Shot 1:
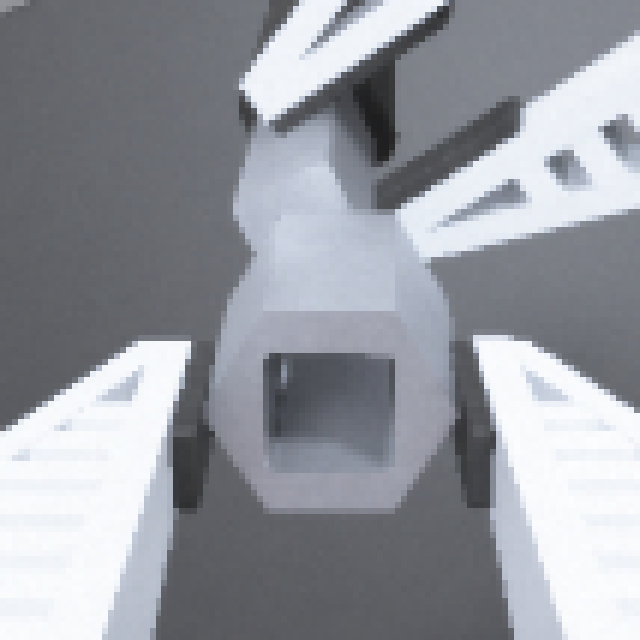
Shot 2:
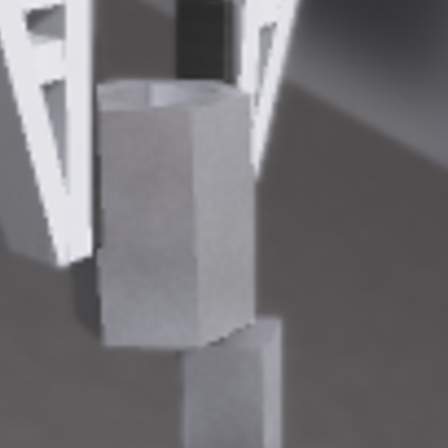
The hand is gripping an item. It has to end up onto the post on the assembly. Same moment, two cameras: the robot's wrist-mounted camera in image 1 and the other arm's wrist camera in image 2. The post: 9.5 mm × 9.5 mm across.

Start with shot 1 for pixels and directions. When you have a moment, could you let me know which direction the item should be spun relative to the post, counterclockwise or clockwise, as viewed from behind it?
Counterclockwise
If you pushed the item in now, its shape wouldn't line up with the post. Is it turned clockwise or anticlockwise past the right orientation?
It's turned clockwise past it.
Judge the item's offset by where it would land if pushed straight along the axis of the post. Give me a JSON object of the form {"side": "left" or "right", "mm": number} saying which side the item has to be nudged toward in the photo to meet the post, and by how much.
{"side": "left", "mm": 3.8}
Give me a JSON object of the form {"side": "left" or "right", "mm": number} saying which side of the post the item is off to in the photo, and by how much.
{"side": "right", "mm": 3.8}
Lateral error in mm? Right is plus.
3.8 mm
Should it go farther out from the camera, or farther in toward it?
Farther in toward the camera, 5.9 mm.
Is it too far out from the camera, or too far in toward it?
Too far out from the camera, 5.9 mm.
